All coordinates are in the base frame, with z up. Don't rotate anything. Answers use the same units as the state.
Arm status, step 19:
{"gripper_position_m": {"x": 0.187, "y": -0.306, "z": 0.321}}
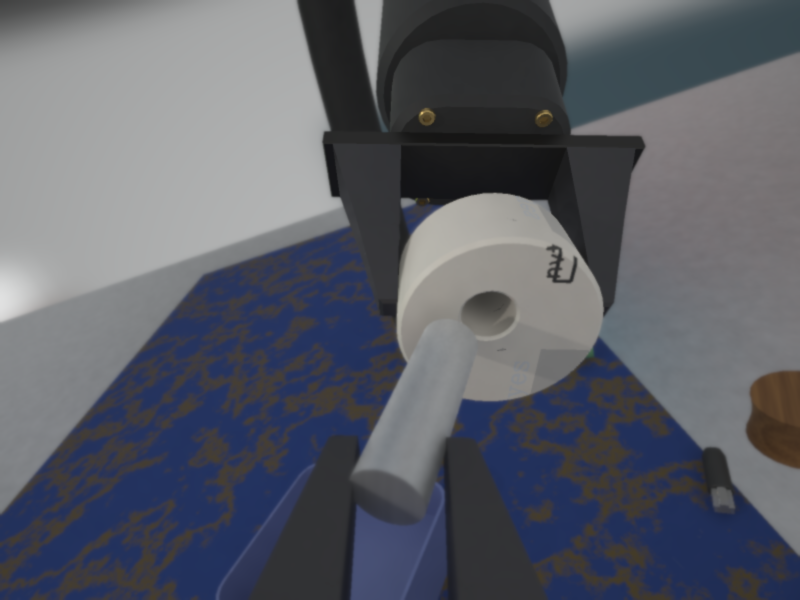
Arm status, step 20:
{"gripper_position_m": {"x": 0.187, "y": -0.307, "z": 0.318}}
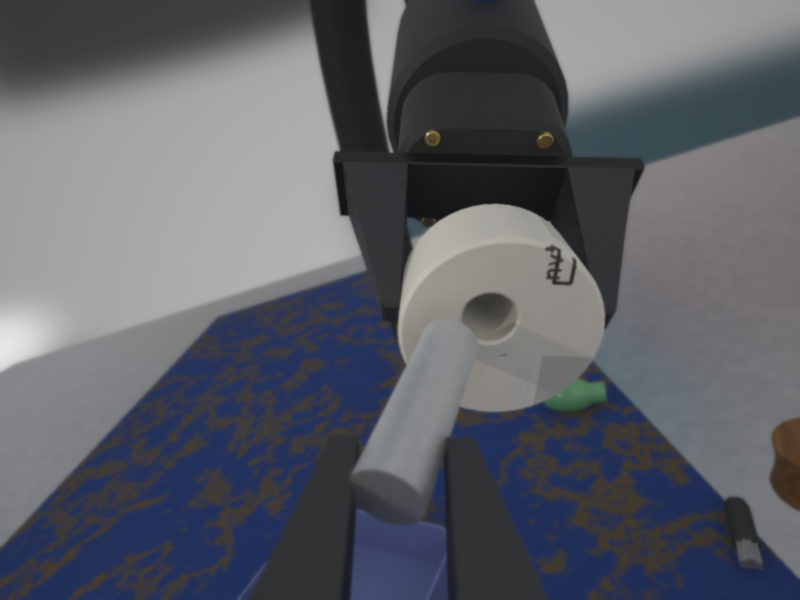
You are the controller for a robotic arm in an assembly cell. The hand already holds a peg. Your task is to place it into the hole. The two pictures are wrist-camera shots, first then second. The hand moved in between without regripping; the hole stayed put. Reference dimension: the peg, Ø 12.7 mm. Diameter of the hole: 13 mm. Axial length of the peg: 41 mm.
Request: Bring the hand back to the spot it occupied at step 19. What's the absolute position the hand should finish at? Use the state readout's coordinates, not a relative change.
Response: {"x": 0.187, "y": -0.306, "z": 0.321}
